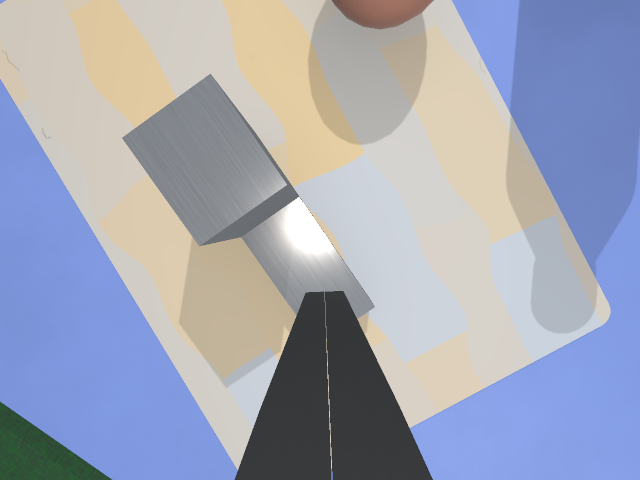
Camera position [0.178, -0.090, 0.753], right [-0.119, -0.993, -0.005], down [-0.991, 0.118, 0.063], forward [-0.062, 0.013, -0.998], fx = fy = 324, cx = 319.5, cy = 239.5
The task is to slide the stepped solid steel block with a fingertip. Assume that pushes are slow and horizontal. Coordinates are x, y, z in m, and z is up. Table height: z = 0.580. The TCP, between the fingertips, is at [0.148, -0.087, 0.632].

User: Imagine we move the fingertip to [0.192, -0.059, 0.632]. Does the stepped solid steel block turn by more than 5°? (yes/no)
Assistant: no
